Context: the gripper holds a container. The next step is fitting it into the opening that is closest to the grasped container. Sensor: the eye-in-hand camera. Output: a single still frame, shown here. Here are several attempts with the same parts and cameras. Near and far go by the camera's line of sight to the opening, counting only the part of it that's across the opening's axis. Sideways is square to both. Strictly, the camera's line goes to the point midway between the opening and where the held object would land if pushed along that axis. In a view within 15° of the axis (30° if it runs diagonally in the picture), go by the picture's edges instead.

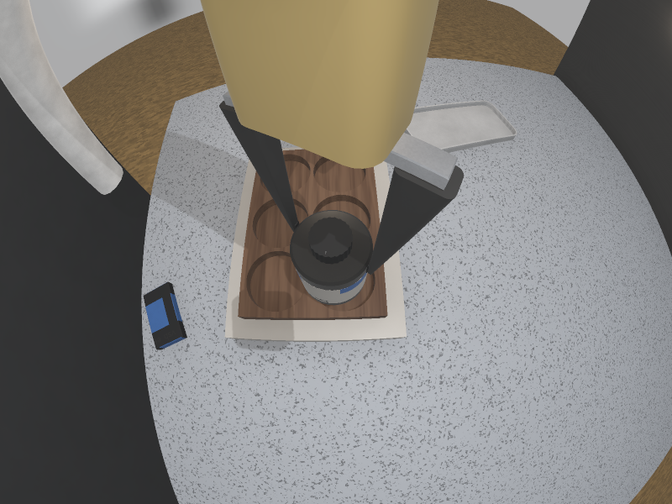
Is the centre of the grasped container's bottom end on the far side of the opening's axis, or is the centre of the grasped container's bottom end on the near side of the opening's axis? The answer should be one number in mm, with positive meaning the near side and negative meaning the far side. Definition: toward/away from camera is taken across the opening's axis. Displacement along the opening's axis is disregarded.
-2.7
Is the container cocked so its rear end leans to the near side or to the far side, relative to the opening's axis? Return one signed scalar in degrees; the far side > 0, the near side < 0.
1
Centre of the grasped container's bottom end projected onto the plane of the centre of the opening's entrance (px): (334, 277)

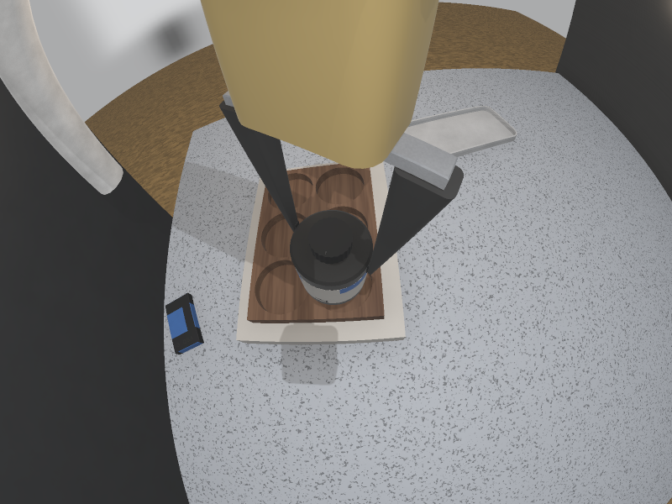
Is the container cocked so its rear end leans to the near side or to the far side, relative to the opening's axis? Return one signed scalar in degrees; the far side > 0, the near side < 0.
-6
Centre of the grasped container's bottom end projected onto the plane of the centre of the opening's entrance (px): (337, 284)

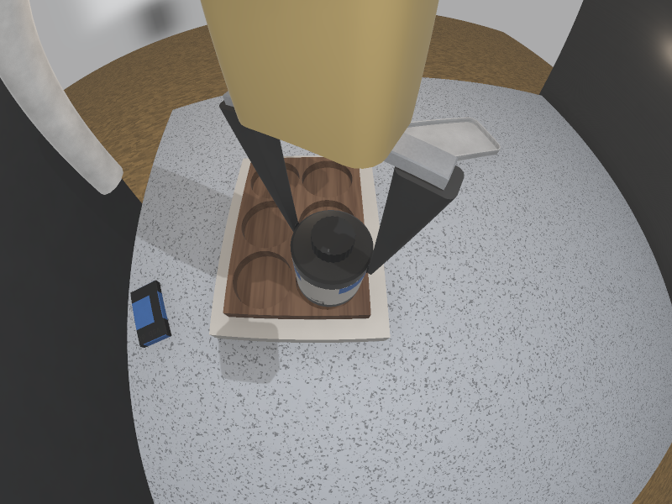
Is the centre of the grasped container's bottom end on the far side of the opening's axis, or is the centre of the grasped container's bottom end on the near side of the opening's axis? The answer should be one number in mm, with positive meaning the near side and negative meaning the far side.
2.5
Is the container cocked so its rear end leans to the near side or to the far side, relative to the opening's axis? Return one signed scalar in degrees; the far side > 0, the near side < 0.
-1
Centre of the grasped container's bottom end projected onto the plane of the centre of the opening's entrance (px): (328, 281)

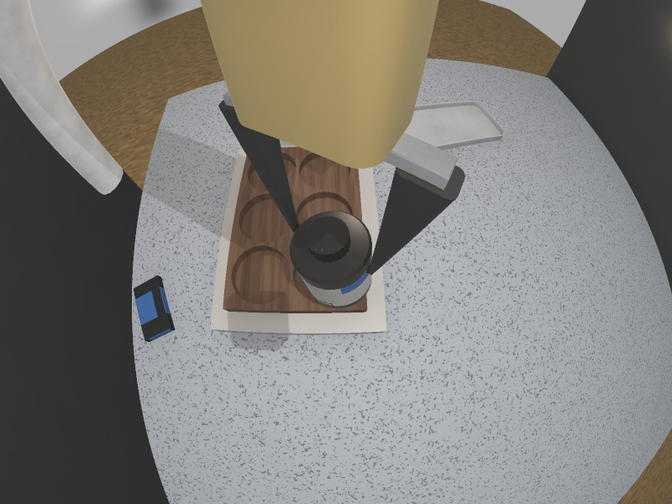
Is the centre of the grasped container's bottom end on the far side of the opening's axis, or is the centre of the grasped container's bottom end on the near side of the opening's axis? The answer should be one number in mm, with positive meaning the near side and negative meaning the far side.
8.7
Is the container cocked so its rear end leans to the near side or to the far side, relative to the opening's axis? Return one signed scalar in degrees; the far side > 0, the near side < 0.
5
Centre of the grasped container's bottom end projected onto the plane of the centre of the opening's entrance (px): (339, 281)

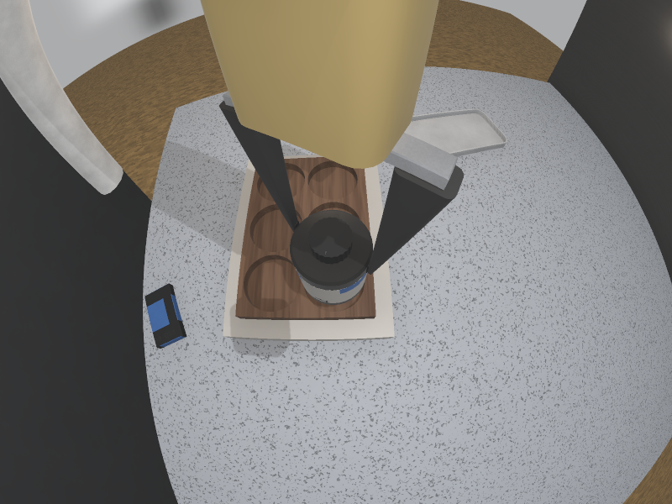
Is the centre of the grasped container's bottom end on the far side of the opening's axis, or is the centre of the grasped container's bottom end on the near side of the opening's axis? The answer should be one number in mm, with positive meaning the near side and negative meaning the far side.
0.0
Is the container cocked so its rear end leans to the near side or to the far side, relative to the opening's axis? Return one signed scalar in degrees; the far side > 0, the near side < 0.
0
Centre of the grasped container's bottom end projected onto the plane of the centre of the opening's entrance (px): (334, 281)

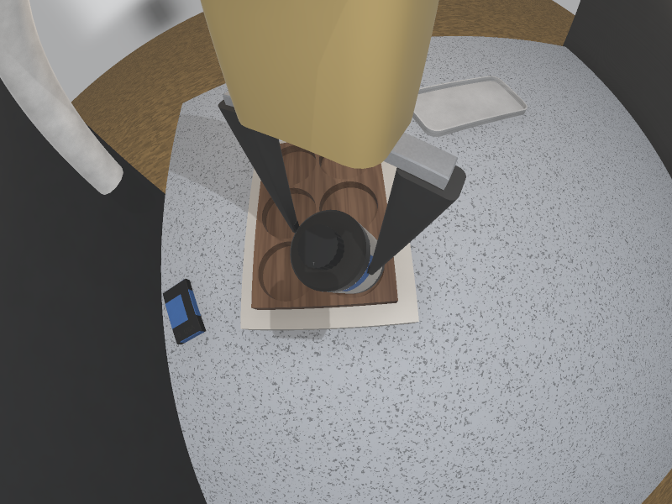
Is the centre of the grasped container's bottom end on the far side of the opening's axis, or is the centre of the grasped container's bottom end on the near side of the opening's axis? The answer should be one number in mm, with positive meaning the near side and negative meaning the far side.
-0.9
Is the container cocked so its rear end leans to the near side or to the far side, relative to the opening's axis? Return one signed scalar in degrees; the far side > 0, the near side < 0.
-5
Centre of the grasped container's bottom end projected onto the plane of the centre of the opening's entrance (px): (354, 264)

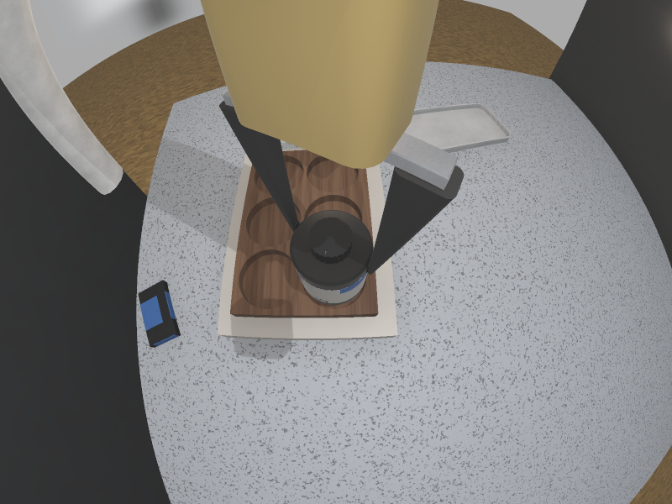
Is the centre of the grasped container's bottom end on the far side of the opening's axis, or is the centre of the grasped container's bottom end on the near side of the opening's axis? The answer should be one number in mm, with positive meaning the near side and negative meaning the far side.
0.1
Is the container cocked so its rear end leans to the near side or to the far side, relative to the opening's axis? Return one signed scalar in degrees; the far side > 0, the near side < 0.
0
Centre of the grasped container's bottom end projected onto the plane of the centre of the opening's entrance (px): (333, 277)
